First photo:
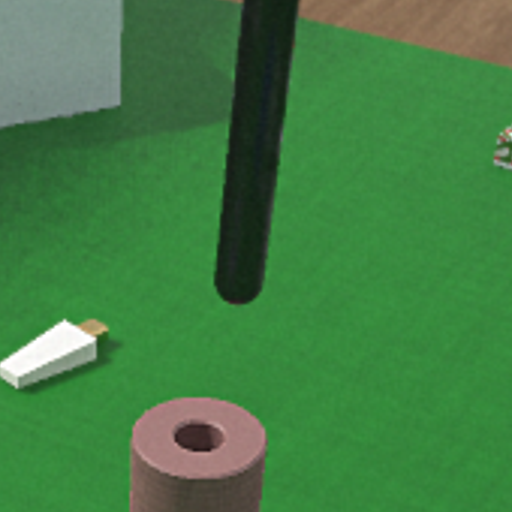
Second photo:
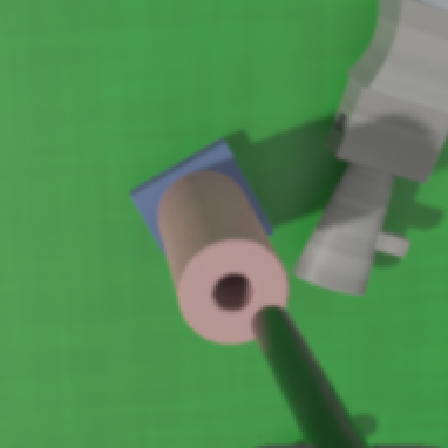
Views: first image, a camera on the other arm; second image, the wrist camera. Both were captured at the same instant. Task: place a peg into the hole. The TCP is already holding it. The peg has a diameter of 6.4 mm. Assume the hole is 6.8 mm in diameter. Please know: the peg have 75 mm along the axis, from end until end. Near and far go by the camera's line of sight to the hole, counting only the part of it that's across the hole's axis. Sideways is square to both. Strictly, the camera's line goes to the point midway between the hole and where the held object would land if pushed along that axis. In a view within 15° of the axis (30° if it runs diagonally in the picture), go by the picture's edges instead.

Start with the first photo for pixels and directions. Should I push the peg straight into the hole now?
Not yet. Shift the peg 3.5 mm left and 1.1 mm to the near side. Then push it straight in.
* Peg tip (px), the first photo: [236, 301]
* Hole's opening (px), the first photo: [199, 435]
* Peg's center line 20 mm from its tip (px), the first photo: [253, 152]
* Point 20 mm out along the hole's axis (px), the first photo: [208, 308]
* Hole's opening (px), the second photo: [234, 293]
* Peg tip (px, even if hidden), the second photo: [268, 319]
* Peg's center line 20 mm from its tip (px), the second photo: [293, 364]
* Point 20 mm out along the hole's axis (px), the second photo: [250, 335]
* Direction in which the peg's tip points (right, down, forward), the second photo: [-0.01, -0.35, 0.94]
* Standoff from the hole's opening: 20.5 mm
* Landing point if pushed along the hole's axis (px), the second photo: [249, 277]
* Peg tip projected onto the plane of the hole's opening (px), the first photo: [225, 431]

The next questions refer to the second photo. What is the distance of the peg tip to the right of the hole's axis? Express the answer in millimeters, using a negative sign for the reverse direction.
3.4

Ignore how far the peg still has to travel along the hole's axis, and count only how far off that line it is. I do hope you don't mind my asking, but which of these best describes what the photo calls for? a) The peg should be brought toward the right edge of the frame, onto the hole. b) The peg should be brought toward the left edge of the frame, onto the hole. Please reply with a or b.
b
